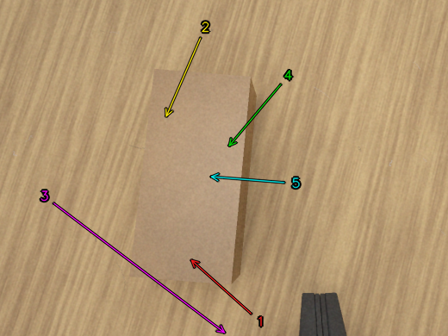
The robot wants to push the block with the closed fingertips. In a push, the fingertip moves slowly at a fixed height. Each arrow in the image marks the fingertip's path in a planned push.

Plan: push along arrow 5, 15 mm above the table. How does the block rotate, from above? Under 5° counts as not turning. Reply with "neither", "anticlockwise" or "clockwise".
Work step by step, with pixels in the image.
The push goes from [284, 182] to [211, 176].
In the image, it goes mostly left.
The center of mass is at [199, 177].
The push's line passes through the center of mass.
Pushing left, through the center of mass, slides it with almost no turn.
Answer: neither
